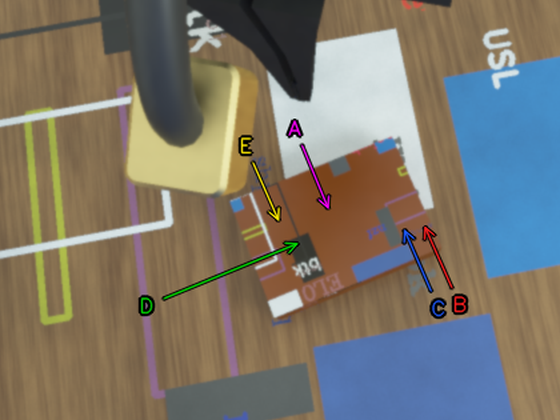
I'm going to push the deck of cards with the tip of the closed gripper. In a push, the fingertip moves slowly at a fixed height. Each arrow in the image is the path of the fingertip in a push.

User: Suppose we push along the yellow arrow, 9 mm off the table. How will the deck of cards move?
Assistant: It slides, and turns counterclockwise by about 15° (seen from above).
